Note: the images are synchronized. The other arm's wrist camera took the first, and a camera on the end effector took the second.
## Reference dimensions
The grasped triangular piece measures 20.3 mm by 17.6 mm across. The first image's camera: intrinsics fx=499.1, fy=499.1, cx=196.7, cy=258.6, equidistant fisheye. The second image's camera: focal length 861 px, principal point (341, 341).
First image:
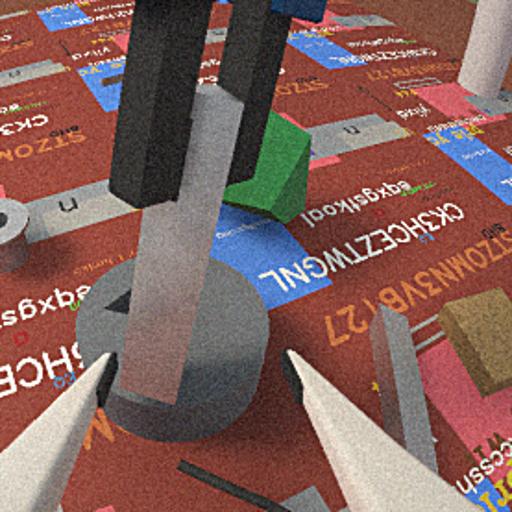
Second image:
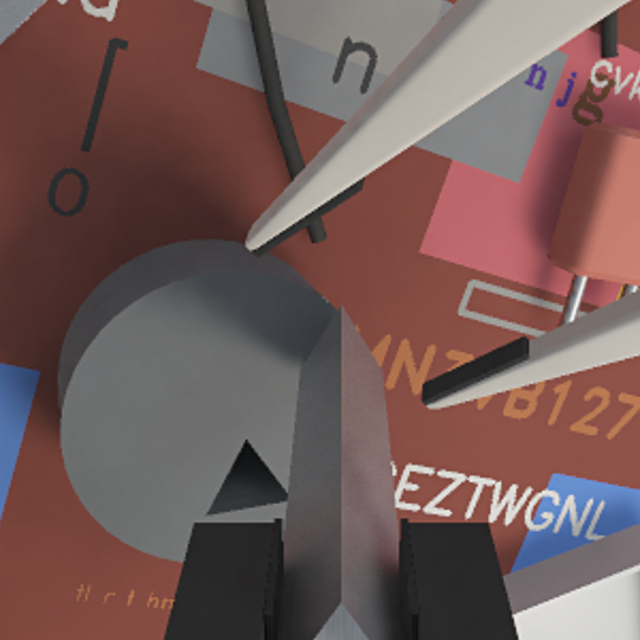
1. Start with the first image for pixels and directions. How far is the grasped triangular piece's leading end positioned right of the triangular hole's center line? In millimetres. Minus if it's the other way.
2.4

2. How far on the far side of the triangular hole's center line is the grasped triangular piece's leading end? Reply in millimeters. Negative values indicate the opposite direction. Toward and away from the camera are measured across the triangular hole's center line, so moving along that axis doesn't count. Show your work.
The first image: tip at (151, 385), triangular hole at (134, 302)
The second image: tip at (341, 349), triangular hole at (248, 485)
Let g be the gap along the axis, d the offset away from the first image's camera, and s the offset to the right in the first image
s ≈ 2.4 mm
In the first image it looks -30.3 mm out along the axis: 0.63 g + 0.77 d - 0.01 s = -30.3
In the second image it looks 33.6 mm across the axis (right is positive): -0.82 d - 0.58 s = 33.6
Solving: g = 4.1 mm, d = -42.7 mm
=> -42.7

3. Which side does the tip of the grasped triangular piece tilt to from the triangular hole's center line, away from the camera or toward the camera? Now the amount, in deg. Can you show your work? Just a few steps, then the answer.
Tip at (151, 385)
50 mm back along its center line: (173, 267)
If it were straight, that would be at (140, 296)
The difference has a component of 30.8 px away from the camera
At about 2.63 px/mm, that's 30.8 / 2.63 = 11.7 mm
Its rear end leans asin(11.7 / 50) = 14° that way, so its tip points toward the camera
=> toward, 14°
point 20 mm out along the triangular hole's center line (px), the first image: (130, 269)
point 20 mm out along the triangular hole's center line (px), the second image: (267, 526)
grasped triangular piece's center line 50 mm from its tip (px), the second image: (341, 458)
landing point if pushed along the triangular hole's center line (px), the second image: (335, 342)
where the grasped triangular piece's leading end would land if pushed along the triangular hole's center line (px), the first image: (151, 392)

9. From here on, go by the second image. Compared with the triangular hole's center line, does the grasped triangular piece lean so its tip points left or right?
right

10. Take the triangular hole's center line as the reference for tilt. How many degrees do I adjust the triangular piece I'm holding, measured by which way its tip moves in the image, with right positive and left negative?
-18°

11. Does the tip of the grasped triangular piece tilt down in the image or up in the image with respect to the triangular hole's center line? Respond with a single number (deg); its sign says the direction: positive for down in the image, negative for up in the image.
-4

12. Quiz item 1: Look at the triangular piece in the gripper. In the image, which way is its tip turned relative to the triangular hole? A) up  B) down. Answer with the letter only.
A
